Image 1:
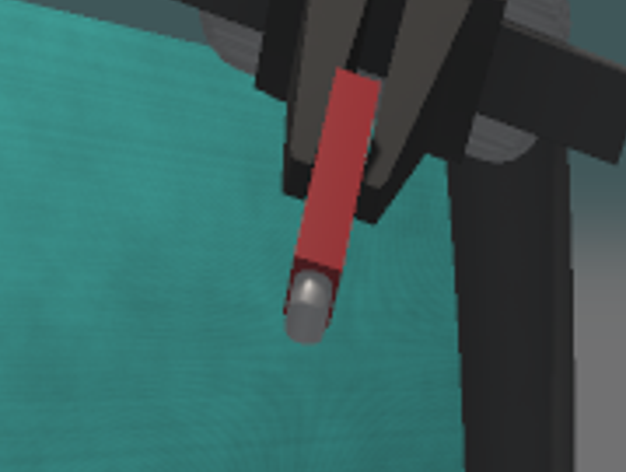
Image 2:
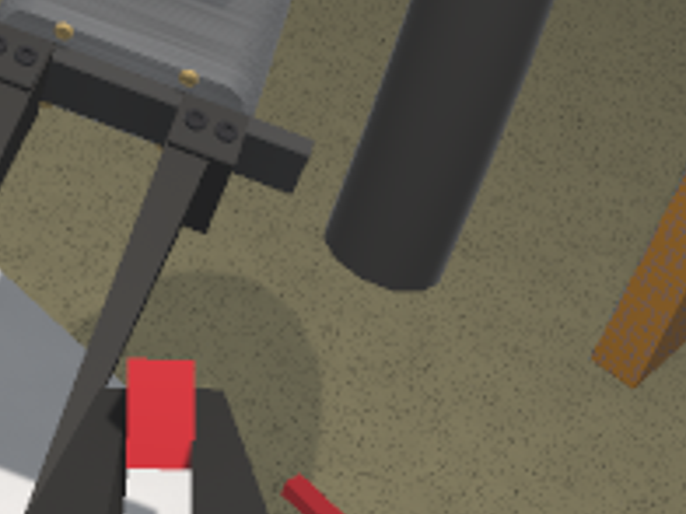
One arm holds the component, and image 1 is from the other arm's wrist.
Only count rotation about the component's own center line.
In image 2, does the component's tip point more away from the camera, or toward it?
Away
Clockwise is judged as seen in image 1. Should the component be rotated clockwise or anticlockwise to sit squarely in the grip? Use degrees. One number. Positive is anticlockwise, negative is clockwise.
0
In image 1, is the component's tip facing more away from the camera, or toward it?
Toward
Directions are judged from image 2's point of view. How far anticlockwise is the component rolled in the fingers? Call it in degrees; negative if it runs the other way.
0
